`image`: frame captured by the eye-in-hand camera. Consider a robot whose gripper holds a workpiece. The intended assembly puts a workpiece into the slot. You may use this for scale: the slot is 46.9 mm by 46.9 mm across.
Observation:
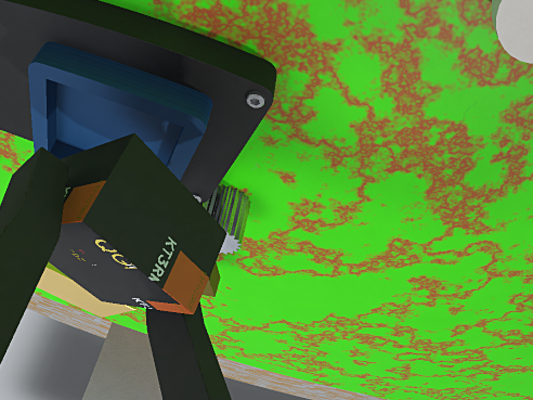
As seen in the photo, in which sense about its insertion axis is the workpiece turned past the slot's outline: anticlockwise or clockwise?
clockwise
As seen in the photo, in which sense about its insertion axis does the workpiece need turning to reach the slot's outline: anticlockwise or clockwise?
anticlockwise
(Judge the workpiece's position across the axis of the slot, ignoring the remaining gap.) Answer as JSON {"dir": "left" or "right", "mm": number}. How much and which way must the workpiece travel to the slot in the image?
{"dir": "left", "mm": 15}
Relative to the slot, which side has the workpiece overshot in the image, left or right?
Right
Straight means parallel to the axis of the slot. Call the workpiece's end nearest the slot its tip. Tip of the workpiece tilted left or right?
Right
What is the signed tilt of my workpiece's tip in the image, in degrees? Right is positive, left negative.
6.4°
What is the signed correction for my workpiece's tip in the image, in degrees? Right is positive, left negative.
-6.4°
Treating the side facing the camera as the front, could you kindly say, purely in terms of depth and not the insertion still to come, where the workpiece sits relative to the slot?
In front of it
